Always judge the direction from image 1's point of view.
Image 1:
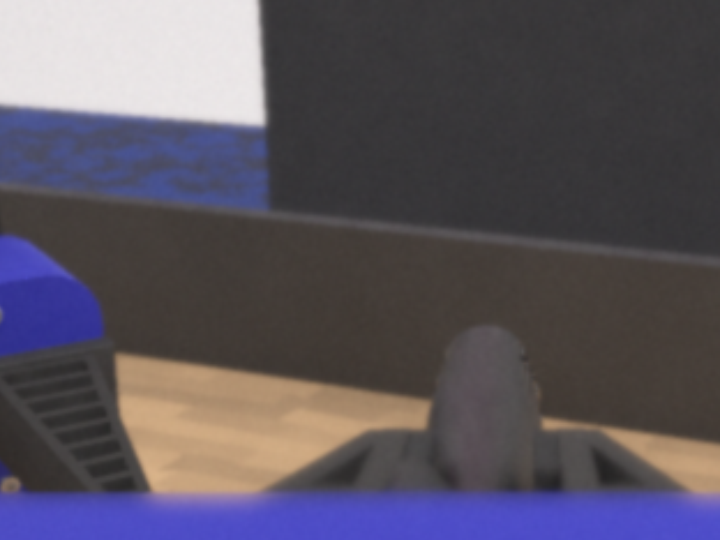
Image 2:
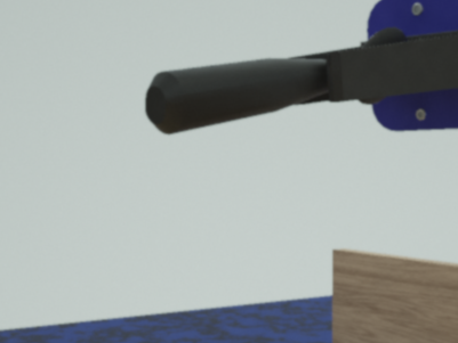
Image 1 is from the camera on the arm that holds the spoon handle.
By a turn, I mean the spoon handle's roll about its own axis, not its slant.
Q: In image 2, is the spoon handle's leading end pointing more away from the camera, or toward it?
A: Toward
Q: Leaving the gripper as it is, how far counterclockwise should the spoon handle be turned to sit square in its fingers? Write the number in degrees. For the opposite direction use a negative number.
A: -20
